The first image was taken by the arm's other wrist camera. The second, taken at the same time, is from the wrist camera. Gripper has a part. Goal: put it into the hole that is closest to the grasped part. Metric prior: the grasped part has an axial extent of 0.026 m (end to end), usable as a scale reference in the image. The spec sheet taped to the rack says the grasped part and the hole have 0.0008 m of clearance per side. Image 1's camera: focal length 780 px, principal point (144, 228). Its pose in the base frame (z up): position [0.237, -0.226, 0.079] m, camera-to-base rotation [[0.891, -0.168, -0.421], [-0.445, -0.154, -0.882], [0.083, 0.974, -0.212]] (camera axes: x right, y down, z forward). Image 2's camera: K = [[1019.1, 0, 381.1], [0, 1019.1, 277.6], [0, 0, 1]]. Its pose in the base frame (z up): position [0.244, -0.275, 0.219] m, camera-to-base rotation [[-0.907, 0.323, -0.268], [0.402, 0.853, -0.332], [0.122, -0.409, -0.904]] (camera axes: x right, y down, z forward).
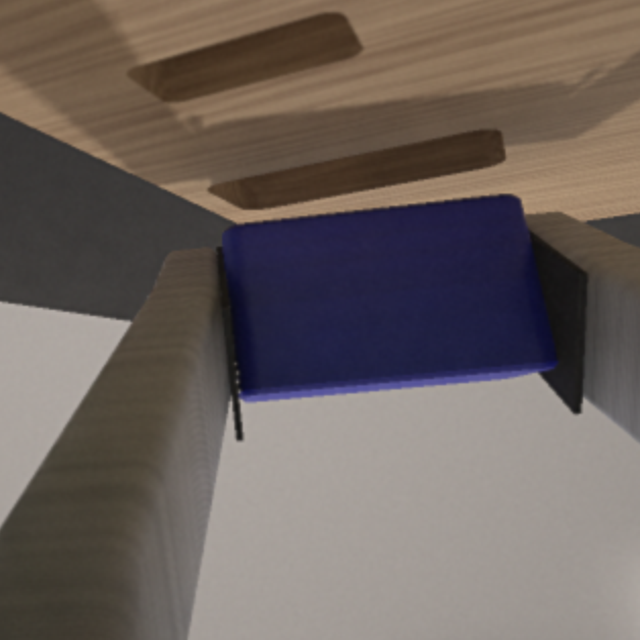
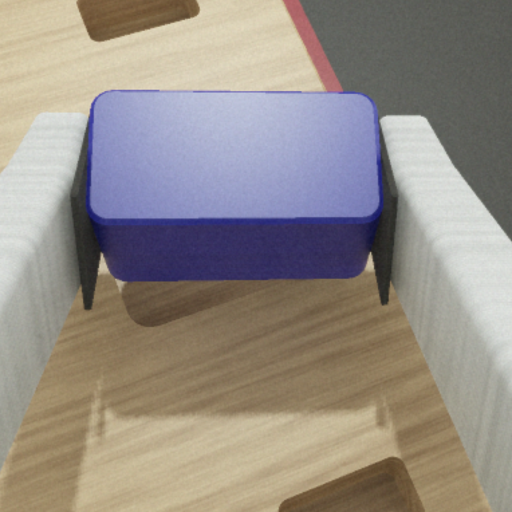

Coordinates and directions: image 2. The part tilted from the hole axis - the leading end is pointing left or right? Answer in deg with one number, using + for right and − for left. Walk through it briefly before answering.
Leading end at (238, 220)
20 mm back along its center line: (237, 170)
If it were straight, that would be at (238, 163)
The difference has a component of 0.9 px left
At about 6.25 px/mm, that's 0.9 / 6.25 = 0.1 mm
Its tail end leans asin(0.1 / 20) = 0° that way
Answer: 0
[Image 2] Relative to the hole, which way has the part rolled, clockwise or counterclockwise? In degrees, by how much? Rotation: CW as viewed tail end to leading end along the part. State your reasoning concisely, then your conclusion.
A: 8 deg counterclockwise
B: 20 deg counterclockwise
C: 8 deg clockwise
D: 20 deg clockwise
Across its leading end, its midline runs from (113, 221) to (360, 219)
Matched to the hole, that would run from (119, 260) to (350, 182)
So it's rolled about 20° clockwise
Answer: D
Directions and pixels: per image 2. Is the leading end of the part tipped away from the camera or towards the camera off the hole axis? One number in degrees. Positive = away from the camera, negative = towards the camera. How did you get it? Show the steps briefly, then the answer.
Leading end at (238, 220)
20 mm back along its center line: (237, 170)
If it were straight, that would be at (238, 163)
The difference has a component of 6.7 px towards the camera
At about 5.38 px/mm, that's 6.7 / 5.38 = 1.2 mm
Its tail end leans asin(1.2 / 20) = 3° that way, so its leading end points away from the camera
Answer: 3
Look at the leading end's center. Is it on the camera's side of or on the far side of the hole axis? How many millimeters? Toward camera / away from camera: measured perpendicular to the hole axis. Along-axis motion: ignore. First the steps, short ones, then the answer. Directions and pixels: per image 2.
Image 2: leading end at (238, 220), hole at (235, 234)
Image 1: leading end at (359, 227), hole at (354, 175)
Let g be the gap along the axis, d the offset away from image 2's camera, and s the offset to the right in image 2
s ≈ 0.7 mm
In image 2 it looks 2.4 mm out along the axis: 0.45 g + 0.89 d = 2.4
In image 1 it looks 8.6 mm out along the axis: 0.97 g + 0.24 d - 0.04 s = 8.6
Solving: g = 9.4 mm, d = -2.1 mm
Answer: camera's side, 2.1 mm
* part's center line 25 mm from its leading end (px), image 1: (385, 381)
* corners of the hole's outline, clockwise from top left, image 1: (198, 187), (501, 124), (507, 164), (247, 212)
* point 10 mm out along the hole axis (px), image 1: (362, 233)
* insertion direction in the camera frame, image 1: [-0.08, -0.97, 0.21]
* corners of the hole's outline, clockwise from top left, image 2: (92, 217), (324, 145), (374, 250), (135, 333)
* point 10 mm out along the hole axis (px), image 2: (234, 209)
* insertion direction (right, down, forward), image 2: [-0.12, 0.41, 0.90]
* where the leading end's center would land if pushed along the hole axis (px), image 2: (238, 243)
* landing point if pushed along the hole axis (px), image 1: (351, 173)
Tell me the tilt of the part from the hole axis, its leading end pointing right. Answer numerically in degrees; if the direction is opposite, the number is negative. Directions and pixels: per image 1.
-1
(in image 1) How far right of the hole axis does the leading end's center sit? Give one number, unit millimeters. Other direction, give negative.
-0.3
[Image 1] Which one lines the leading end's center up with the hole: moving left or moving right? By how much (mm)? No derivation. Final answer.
right, 0.3 mm
